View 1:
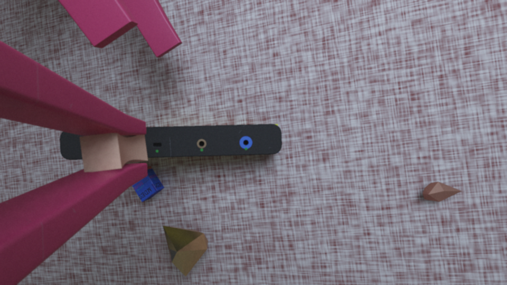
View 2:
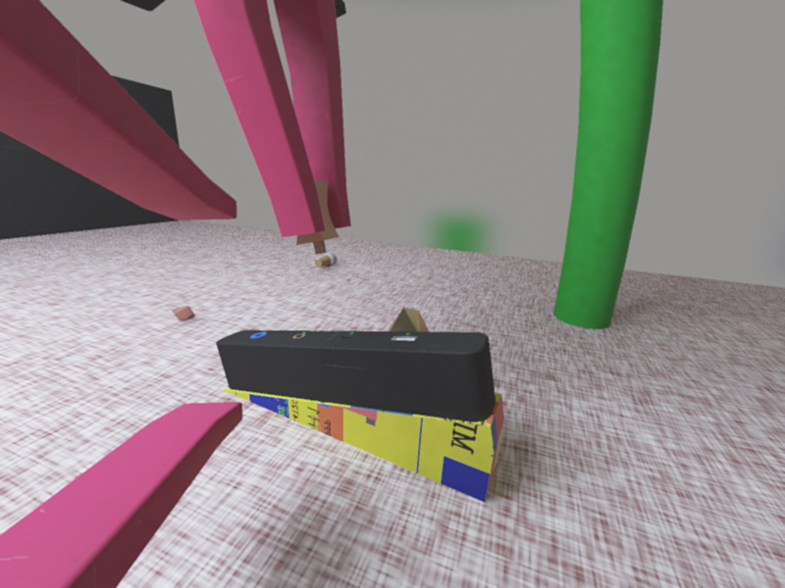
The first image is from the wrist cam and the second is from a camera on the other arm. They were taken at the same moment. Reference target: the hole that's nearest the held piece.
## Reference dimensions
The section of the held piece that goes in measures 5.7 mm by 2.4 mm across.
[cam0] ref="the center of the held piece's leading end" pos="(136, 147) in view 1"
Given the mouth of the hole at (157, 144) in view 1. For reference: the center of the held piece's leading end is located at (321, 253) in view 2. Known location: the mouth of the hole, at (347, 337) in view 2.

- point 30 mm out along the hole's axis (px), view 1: (138, 146)
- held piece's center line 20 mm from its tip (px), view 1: (117, 150)
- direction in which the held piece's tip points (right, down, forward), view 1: [-0.03, -0.02, 1.00]
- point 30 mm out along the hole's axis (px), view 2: (335, 280)
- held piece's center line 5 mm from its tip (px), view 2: (318, 243)
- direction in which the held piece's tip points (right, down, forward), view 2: [0.17, 0.97, 0.20]
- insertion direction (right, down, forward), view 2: [0.16, 0.96, 0.22]
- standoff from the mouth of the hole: 4.40 cm
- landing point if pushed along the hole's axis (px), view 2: (338, 336)
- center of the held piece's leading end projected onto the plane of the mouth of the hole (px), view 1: (164, 144)
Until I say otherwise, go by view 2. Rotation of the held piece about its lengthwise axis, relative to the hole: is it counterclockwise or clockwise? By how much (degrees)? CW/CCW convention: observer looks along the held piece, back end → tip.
Unclear from this view: somewhere between 8° clockwise and 23° counterclockwise. I'd look again from closer, or from another side.
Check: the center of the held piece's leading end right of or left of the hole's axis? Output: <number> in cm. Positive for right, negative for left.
-0.42
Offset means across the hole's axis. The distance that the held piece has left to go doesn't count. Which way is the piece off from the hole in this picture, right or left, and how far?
Left, 4.2 mm
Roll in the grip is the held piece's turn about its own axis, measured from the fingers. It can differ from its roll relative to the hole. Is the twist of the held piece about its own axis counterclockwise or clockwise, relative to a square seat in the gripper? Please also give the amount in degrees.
Unclear from this view: somewhere between 17° clockwise and 13° counterclockwise. I'd look again from closer, or from another side.
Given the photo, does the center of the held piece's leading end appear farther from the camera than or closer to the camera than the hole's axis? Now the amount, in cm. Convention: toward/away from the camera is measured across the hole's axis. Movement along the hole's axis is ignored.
0.33 cm farther
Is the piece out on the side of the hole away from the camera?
Yes
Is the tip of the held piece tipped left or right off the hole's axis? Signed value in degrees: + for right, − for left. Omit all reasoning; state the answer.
0
